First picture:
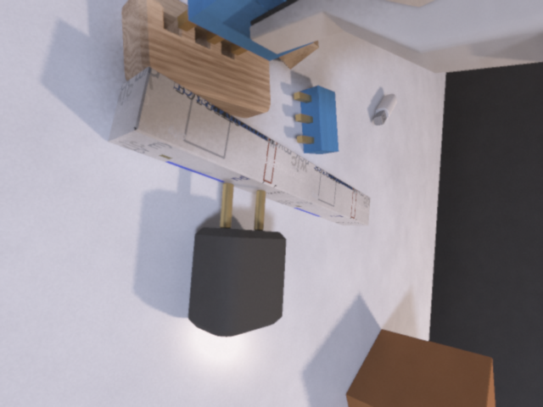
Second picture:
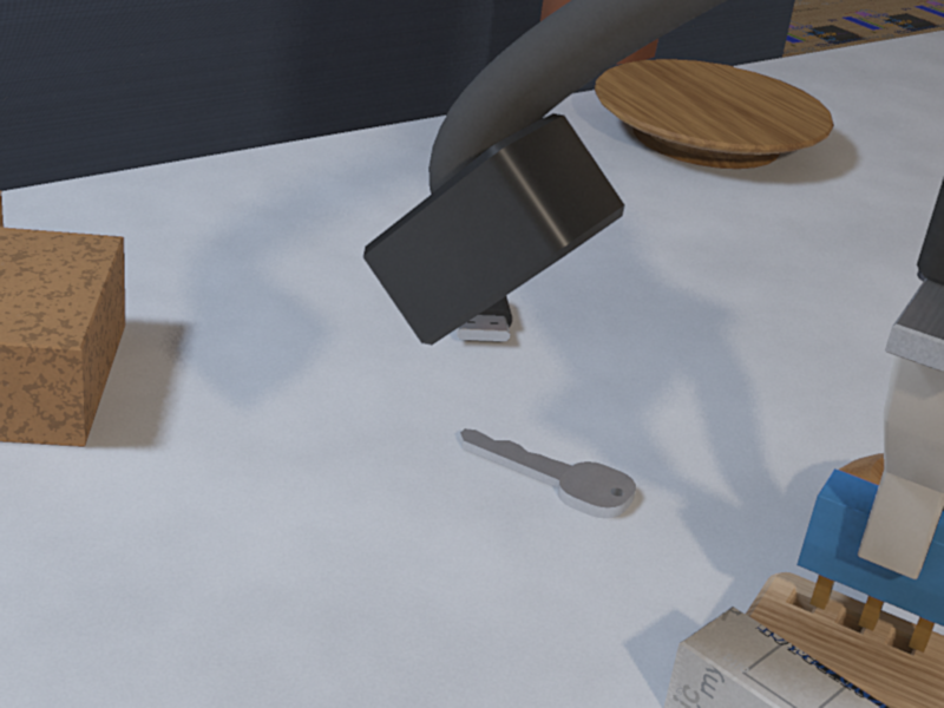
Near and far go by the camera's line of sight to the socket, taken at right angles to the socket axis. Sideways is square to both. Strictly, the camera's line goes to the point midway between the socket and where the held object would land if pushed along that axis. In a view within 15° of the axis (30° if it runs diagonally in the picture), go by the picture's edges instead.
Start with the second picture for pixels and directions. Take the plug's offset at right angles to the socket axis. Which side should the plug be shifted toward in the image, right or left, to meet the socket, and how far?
Left, 3.5 mm
